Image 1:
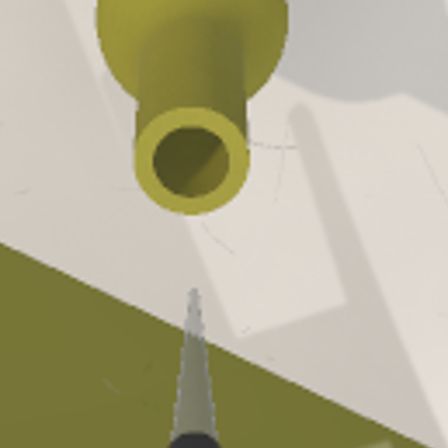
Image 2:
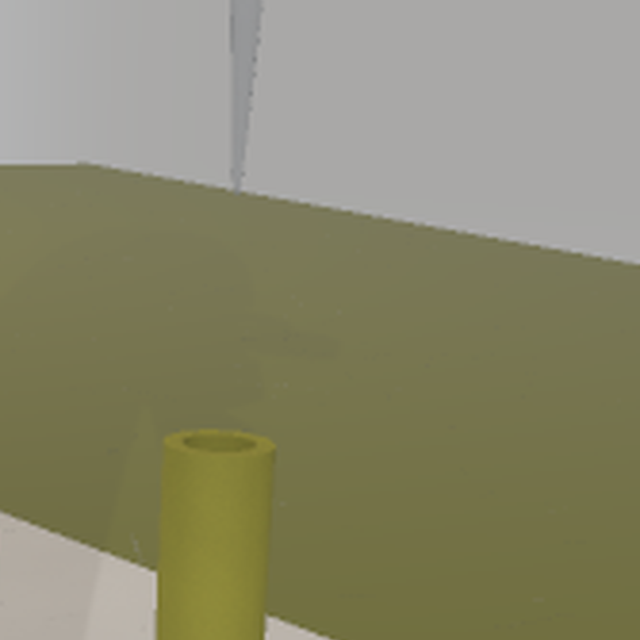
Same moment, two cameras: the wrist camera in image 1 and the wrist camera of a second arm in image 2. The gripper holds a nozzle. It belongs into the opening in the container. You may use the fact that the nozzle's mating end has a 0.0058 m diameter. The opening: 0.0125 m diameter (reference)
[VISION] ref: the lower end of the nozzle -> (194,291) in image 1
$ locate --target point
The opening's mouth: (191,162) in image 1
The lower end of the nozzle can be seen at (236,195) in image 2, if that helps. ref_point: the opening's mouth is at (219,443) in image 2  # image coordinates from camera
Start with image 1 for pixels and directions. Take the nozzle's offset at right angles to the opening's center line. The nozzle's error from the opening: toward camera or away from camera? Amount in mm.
Toward camera, 1.3 mm.
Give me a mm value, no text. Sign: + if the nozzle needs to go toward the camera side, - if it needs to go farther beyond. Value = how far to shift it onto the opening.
-1.3
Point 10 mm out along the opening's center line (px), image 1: (191,192)
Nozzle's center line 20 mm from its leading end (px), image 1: (194,375)
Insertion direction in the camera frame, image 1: [0.00, -0.69, 0.73]
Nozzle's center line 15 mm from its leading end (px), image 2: (241,100)
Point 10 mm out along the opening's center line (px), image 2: (222,384)
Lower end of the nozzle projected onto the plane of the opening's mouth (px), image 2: (224,441)
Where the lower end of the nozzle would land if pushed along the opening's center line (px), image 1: (194,155)
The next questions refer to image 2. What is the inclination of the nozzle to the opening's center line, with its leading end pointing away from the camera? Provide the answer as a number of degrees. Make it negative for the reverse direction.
0
